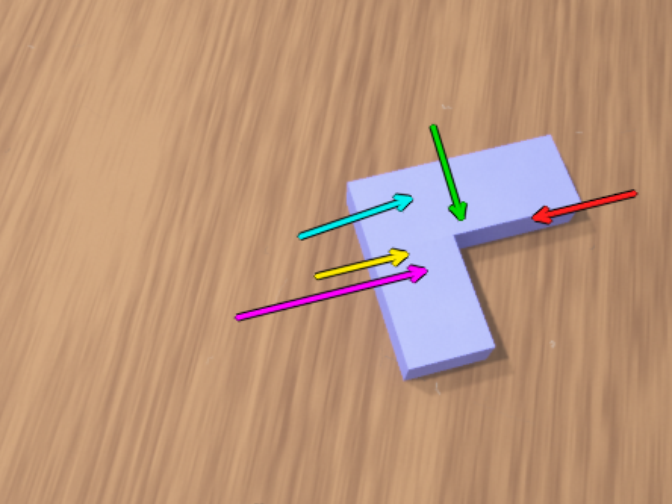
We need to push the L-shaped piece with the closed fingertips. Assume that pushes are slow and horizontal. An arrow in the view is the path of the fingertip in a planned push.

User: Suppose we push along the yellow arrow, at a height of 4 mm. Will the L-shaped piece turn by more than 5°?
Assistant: No
